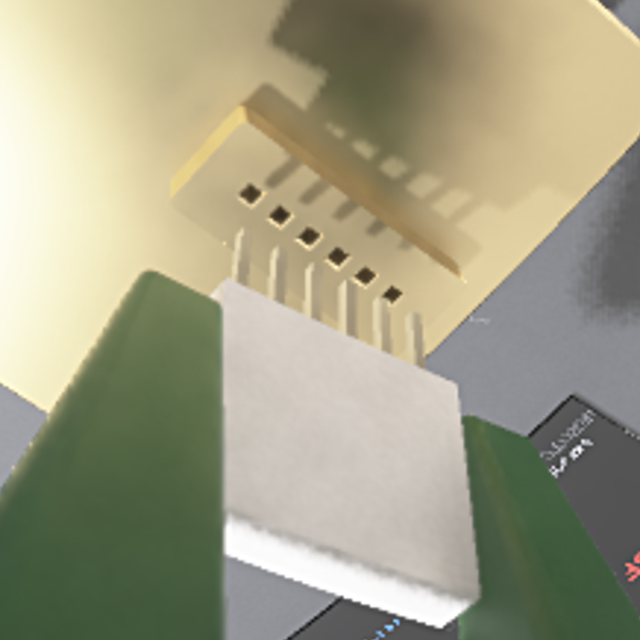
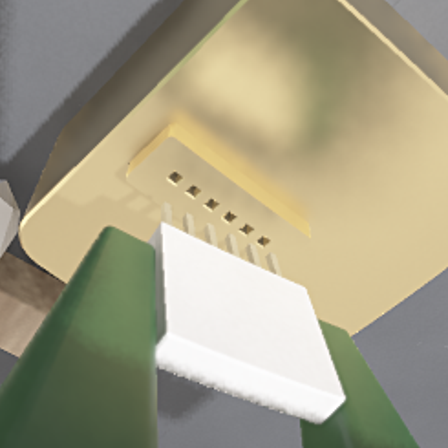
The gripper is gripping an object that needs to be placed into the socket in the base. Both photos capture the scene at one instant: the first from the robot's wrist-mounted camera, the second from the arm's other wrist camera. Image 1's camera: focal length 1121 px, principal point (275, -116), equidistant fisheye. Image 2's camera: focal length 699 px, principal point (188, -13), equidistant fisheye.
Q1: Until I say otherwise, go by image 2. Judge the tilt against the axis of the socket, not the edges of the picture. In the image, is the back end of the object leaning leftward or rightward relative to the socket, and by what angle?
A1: Rightward, 7°

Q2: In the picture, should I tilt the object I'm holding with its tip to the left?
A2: No

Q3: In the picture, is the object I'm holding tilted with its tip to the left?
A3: Yes

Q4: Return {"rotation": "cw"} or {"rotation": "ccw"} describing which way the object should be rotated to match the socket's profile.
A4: {"rotation": "cw"}

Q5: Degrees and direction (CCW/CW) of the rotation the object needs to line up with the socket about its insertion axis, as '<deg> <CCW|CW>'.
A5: 10 CW

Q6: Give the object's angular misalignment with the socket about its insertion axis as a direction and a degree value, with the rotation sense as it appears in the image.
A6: anticlockwise 10 deg

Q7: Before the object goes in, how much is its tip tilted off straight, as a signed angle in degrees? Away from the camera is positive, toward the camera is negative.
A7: +9°
